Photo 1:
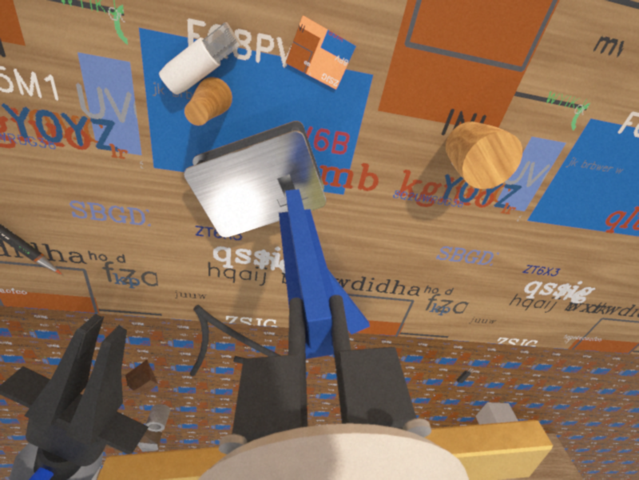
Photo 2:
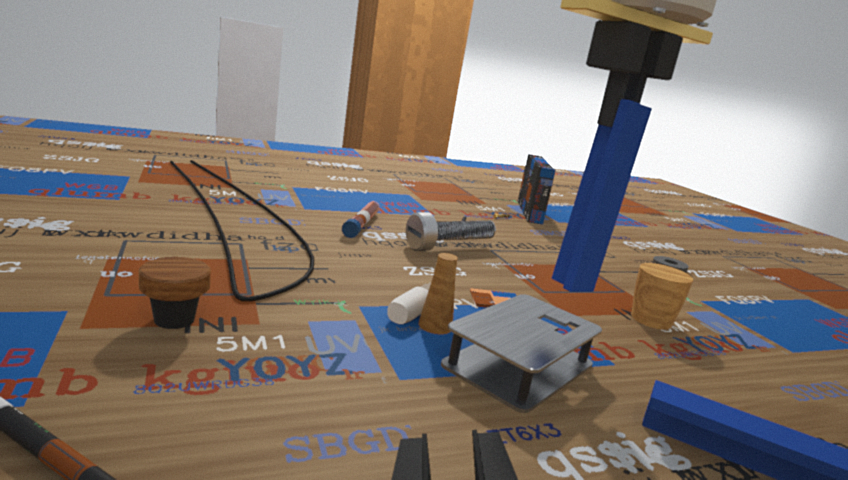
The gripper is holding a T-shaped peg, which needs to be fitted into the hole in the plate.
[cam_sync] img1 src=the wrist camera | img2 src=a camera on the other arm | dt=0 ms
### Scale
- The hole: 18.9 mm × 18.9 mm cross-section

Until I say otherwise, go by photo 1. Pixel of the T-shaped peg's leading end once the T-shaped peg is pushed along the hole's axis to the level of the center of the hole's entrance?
(294, 188)

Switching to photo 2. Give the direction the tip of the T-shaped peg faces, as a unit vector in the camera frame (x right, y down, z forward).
[-0.23, 0.95, 0.23]

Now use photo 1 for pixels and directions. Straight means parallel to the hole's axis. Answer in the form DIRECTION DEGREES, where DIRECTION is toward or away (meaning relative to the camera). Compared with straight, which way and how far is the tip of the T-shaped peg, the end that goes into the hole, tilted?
away 2

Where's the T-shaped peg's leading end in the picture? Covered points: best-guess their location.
(293, 204)

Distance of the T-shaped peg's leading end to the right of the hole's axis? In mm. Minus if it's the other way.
+3

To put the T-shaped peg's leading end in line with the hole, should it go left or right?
Left

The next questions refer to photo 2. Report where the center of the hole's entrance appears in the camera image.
(556, 322)

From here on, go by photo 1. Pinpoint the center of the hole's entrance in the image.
(288, 189)

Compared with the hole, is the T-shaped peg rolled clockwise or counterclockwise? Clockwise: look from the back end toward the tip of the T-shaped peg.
Clockwise

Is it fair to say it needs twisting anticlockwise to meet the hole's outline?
Yes

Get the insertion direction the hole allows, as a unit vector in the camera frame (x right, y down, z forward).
[-0.06, -0.56, 0.82]

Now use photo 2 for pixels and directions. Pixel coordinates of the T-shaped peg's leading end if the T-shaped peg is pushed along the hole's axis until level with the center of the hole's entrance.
(559, 321)

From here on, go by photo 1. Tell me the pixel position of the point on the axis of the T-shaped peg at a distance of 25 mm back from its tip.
(298, 227)

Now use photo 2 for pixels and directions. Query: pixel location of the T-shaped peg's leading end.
(568, 285)

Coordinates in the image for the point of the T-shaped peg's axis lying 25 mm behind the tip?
(582, 240)

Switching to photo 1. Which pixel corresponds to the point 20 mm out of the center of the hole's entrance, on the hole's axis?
(288, 205)

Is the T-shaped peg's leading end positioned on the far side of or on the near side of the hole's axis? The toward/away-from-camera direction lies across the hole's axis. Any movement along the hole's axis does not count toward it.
Near side

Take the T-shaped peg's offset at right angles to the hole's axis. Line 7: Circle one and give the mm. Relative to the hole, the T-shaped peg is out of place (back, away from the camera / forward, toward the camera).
Forward, toward the camera, 1 mm
